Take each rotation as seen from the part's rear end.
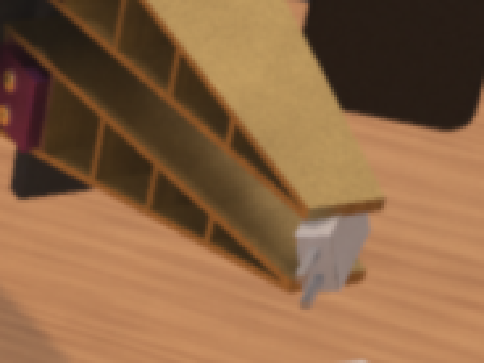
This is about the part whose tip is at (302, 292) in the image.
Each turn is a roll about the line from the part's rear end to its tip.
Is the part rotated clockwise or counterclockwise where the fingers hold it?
clockwise
